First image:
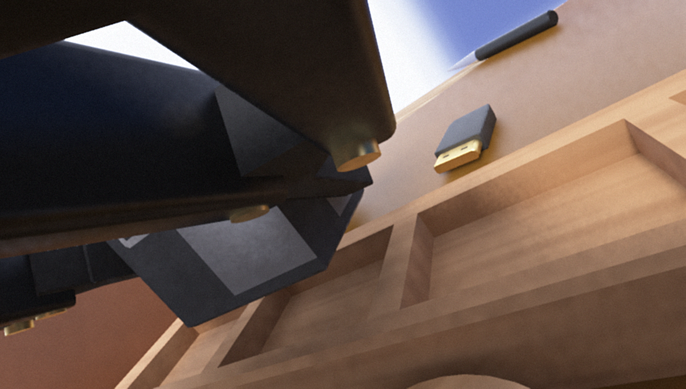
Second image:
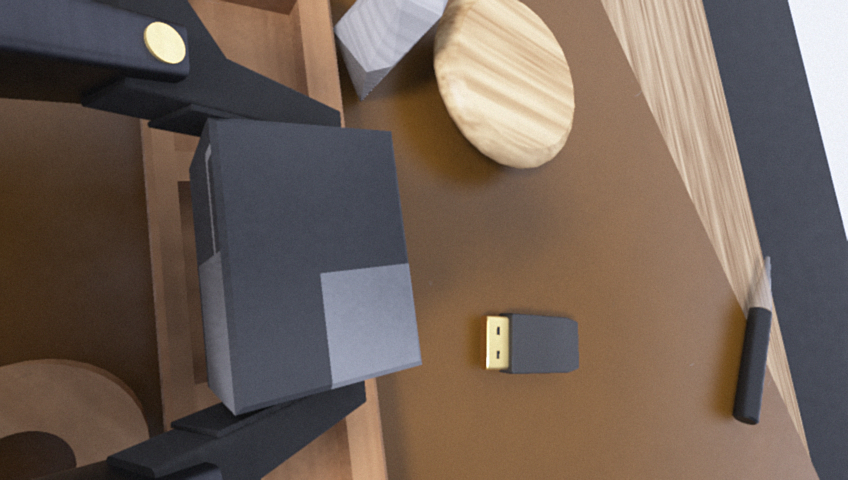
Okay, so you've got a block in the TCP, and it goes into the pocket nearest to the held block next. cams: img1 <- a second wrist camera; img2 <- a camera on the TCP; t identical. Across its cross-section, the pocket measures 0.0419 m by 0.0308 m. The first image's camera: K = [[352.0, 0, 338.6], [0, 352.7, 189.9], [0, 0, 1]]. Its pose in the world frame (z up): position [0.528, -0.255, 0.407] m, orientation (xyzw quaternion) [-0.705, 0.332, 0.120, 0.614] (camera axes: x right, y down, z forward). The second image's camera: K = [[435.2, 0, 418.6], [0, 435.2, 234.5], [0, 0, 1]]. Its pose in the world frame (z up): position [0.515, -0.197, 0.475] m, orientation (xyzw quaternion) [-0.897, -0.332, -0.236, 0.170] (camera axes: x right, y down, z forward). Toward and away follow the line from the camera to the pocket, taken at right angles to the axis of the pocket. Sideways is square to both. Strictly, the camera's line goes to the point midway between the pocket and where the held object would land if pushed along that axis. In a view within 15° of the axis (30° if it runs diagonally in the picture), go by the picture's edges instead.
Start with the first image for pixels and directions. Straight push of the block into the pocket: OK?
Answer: Yes. It's lined up and straight, so guide it straight in.
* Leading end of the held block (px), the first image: [281, 259]
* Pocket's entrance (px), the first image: [309, 293]
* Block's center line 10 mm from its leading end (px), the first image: [254, 225]
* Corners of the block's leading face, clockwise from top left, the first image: [255, 253], [362, 196], [326, 270], [195, 326]
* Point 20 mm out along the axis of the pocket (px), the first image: [255, 227]
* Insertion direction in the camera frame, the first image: [0.58, 0.79, 0.22]
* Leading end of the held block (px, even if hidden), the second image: [277, 267]
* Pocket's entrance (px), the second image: [263, 272]
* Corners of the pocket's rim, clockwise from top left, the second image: [177, 180], [318, 181], [338, 352], [194, 384]
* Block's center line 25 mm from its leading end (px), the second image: [319, 253]
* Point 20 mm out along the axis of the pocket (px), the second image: [289, 264]
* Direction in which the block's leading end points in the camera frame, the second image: [-0.54, 0.15, 0.83]
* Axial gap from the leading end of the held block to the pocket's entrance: 10 mm
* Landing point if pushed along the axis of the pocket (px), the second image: [264, 271]
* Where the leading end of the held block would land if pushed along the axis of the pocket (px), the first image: [309, 292]
